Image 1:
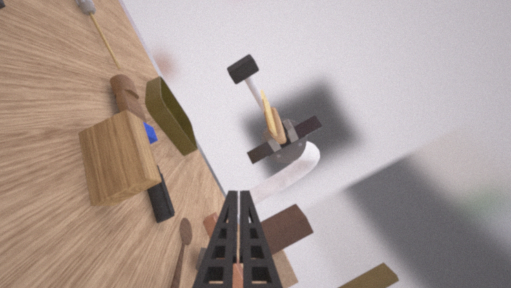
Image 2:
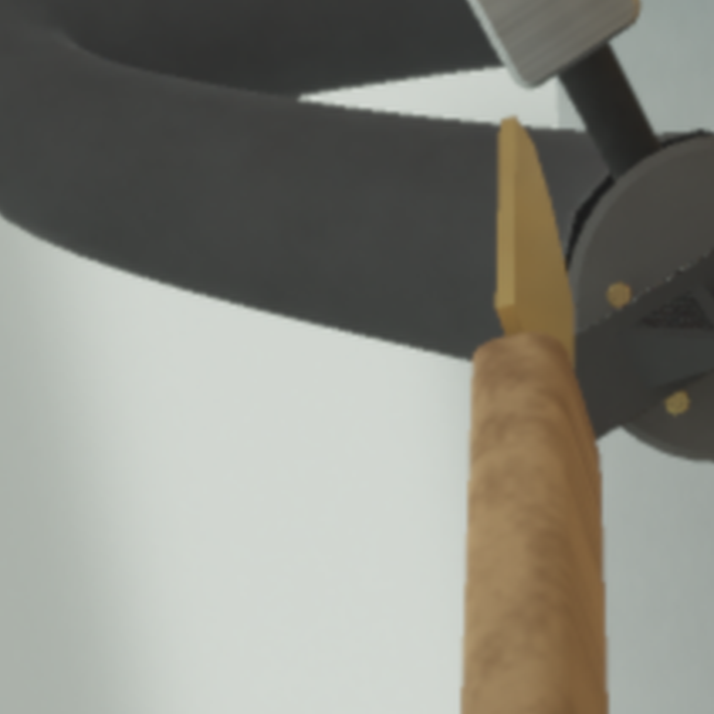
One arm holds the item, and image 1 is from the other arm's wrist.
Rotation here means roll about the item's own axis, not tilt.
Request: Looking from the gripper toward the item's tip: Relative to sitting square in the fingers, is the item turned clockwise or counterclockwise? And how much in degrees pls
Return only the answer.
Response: 15° counterclockwise

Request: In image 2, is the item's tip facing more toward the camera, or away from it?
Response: Away
